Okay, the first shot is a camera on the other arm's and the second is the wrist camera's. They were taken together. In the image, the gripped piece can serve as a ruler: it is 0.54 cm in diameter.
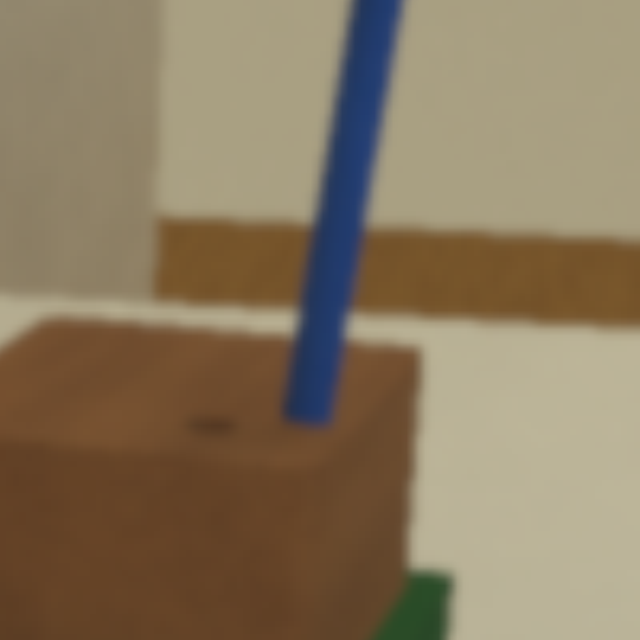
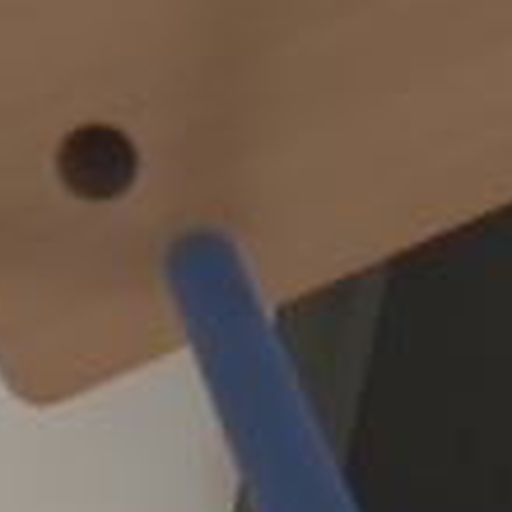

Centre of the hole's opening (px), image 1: (209, 425)
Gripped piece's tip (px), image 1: (305, 421)
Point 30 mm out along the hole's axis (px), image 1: (221, 132)
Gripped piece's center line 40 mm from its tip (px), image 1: (373, 25)
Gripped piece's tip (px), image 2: (200, 265)
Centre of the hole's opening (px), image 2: (97, 162)
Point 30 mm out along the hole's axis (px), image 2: (67, 331)
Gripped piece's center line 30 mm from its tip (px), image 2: (278, 451)
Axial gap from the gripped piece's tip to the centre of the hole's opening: 1 mm
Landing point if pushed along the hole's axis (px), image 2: (200, 262)
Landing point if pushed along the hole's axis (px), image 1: (305, 426)
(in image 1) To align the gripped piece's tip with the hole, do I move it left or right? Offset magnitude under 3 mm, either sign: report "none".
Left
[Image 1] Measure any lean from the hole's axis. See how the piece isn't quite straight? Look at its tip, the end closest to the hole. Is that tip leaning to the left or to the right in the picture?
Left
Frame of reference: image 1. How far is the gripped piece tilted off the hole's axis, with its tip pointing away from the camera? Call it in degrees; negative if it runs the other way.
-7
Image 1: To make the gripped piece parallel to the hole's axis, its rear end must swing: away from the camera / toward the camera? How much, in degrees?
Toward, 7°
